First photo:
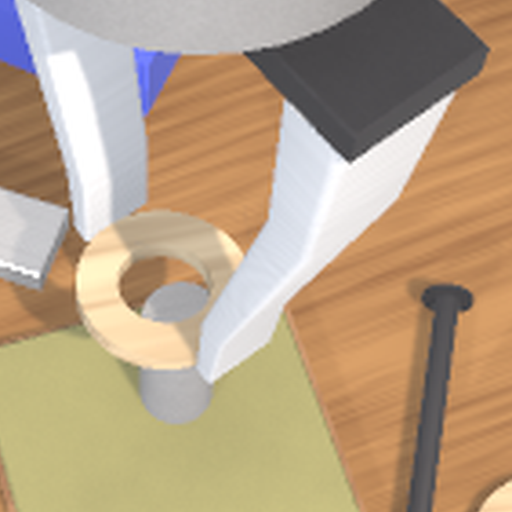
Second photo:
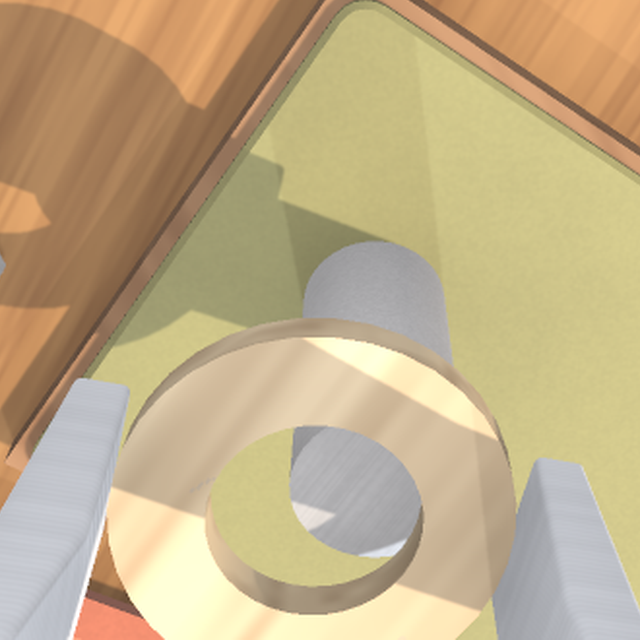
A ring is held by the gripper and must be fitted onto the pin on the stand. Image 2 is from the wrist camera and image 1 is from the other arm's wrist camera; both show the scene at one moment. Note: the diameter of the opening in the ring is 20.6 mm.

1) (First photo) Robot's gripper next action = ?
Swing the ring's rear end 3° left and 6° towards the camera, pivoting on its leading end. Move the ring 0.0046 m right and 0.0042 m towards the camera. Then guide it straight on.
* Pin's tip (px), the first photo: (182, 318)
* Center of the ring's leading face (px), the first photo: (162, 295)
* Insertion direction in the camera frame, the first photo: [0.02, 0.33, 0.94]
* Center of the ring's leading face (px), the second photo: (317, 496)
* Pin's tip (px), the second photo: (379, 486)
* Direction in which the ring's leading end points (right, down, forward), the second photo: [-0.09, -0.30, 0.95]
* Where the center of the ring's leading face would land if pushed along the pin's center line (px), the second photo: (317, 482)
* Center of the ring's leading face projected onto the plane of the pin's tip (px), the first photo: (162, 300)

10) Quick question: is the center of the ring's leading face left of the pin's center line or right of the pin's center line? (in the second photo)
Left

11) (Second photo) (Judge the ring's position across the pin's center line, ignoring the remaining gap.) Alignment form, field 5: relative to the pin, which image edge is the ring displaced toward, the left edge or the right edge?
Left edge

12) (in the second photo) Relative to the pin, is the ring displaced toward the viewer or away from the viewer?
Toward the viewer

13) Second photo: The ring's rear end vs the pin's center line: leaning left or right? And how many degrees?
Left, 1°

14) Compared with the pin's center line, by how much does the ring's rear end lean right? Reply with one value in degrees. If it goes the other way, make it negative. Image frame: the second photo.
-1
